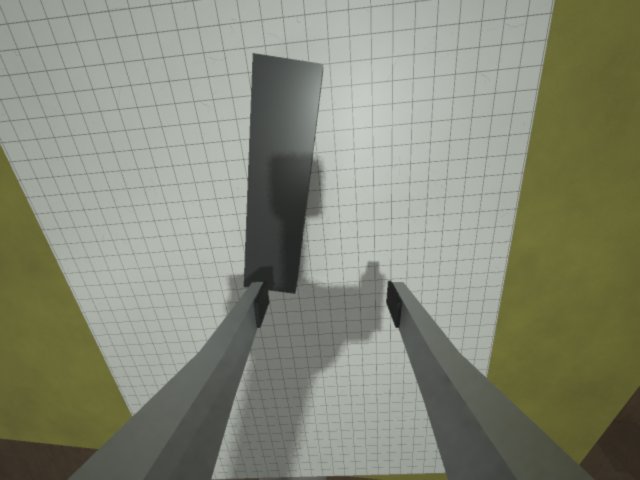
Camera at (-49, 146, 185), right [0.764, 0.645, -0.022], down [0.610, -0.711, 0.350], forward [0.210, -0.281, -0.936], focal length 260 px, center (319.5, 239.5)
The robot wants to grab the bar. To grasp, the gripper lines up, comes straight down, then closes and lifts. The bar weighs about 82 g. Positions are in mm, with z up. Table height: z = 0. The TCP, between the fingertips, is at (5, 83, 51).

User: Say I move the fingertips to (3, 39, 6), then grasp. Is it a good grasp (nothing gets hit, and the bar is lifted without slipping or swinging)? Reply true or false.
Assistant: false

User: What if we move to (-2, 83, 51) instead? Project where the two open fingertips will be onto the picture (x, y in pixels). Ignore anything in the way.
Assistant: (258, 284) and (377, 284)

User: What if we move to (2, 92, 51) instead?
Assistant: (272, 278) and (392, 278)

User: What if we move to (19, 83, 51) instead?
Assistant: (286, 304) and (402, 304)

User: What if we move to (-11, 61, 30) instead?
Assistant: (236, 283) and (339, 282)

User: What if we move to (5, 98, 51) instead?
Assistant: (283, 274) and (405, 274)

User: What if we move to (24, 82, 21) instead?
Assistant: (296, 284) and (394, 284)

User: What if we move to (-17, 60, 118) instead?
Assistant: (143, 395) and (336, 397)
